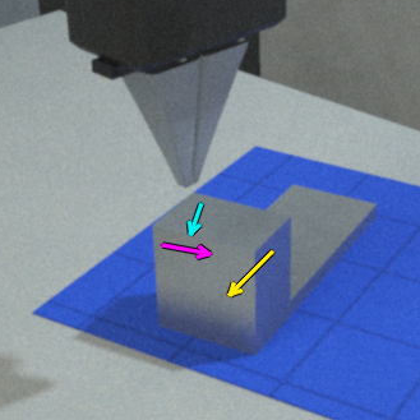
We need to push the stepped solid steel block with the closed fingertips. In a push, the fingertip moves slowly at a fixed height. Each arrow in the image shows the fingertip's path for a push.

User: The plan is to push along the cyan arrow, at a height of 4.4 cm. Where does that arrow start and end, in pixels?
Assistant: From [201, 204] to [190, 233]

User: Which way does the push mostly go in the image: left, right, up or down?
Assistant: down

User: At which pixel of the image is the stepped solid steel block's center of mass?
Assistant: [248, 262]

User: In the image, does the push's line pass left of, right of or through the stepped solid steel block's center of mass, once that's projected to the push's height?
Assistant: Left of it

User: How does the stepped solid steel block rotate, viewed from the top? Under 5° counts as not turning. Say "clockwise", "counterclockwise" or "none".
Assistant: counterclockwise
